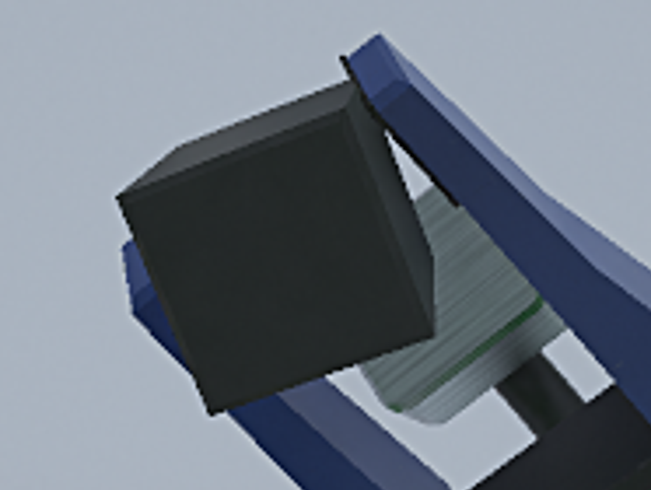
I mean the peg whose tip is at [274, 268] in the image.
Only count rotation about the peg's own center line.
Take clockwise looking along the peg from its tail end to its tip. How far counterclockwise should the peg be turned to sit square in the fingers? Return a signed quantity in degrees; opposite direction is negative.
-18
